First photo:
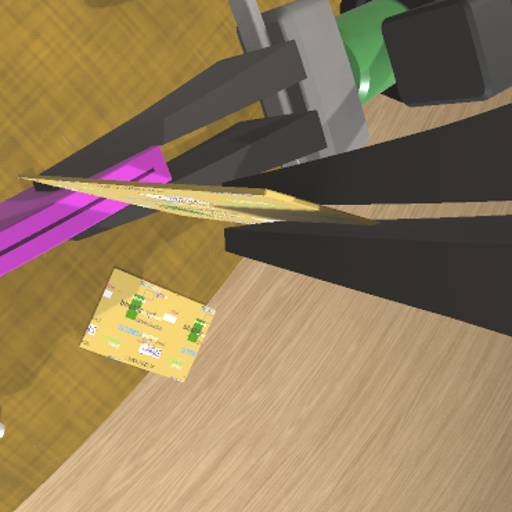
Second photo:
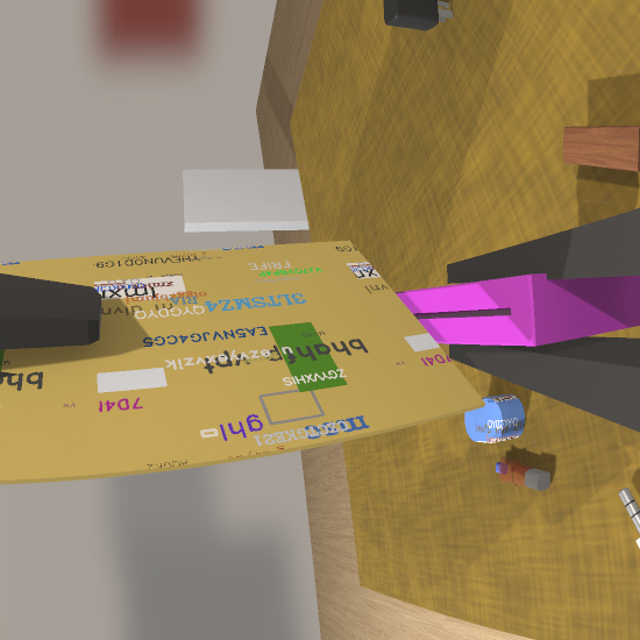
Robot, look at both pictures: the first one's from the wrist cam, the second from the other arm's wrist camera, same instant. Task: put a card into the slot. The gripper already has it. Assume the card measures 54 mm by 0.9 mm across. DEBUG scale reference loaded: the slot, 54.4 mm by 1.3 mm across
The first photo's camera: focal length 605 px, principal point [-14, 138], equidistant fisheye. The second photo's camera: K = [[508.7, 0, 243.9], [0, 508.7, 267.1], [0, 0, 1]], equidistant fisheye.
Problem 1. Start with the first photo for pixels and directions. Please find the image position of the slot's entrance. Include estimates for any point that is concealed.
[81, 210]
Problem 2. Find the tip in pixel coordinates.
[106, 196]
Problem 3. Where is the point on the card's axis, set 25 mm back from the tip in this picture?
[159, 202]
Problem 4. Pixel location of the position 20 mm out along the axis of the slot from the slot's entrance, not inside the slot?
[117, 213]
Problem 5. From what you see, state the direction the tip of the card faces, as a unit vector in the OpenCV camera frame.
[-0.33, 0.03, 0.94]
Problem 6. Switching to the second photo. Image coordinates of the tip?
[407, 308]
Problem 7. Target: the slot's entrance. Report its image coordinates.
[421, 316]
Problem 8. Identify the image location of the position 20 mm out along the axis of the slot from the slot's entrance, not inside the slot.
[336, 322]
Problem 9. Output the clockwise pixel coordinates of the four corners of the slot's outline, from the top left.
[364, 315], [506, 308], [507, 315], [364, 320]
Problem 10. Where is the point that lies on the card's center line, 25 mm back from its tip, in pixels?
[286, 322]
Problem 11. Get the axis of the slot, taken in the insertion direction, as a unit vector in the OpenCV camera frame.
[0.97, -0.03, 0.25]
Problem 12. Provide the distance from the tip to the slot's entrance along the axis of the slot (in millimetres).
7.0
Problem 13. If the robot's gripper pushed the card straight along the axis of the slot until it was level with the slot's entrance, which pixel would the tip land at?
[436, 306]
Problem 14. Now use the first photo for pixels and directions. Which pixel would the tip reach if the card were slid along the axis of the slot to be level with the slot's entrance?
[94, 196]
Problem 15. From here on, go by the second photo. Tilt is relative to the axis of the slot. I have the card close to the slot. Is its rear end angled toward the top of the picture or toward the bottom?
Bottom
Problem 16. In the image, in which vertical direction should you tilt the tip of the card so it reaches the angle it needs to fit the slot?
Down
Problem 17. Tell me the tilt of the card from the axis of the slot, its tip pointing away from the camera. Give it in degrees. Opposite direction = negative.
0.1
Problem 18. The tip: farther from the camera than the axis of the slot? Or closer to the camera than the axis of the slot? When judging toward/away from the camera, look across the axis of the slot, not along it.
Closer
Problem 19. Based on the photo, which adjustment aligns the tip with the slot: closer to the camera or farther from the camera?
Farther
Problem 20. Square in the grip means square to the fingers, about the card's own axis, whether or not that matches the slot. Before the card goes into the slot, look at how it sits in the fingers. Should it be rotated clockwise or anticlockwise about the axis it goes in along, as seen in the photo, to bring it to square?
It should be rotated anticlockwise.
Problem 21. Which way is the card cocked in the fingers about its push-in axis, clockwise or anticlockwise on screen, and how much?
clockwise, 14.5°
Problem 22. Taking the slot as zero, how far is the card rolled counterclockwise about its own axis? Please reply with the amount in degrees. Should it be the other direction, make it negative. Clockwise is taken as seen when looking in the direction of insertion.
-37.2
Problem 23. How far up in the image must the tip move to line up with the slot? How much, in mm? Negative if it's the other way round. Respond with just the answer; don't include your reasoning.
-1.7
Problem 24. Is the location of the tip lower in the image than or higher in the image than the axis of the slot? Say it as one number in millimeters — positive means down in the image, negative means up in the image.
-1.7
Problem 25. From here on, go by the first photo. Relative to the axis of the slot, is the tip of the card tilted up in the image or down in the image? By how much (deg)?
2.0° up
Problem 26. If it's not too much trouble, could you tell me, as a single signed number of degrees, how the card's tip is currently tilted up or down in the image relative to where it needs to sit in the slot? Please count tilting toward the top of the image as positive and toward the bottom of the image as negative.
+2.0°
